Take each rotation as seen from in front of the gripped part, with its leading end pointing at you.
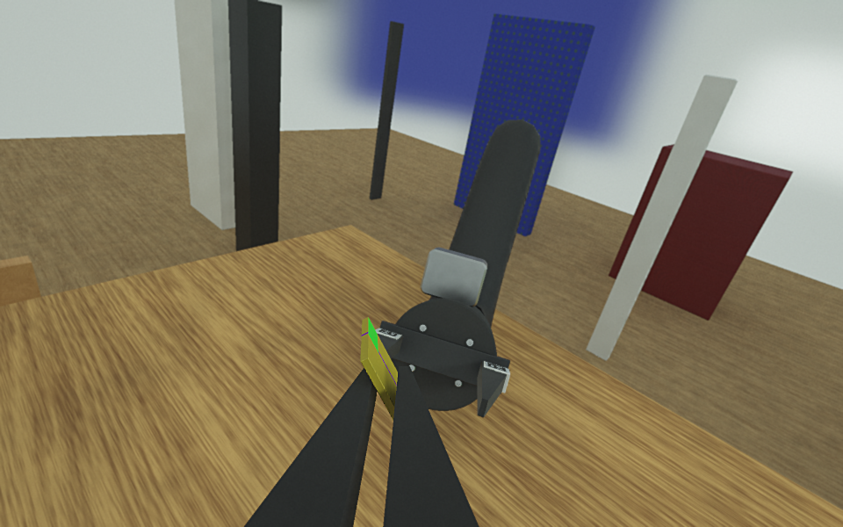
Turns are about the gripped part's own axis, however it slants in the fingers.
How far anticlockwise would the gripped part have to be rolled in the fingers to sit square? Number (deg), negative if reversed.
26

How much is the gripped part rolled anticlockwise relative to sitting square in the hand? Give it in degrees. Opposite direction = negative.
-26

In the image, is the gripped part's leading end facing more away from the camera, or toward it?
away
